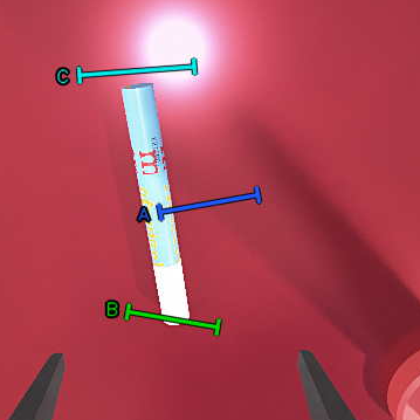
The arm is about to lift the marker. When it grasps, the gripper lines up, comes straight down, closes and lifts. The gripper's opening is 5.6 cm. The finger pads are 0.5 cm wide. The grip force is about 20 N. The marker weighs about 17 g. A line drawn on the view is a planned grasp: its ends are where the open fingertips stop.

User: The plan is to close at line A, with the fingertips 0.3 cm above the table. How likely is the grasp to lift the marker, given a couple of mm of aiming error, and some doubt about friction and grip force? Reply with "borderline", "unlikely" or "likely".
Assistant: unlikely
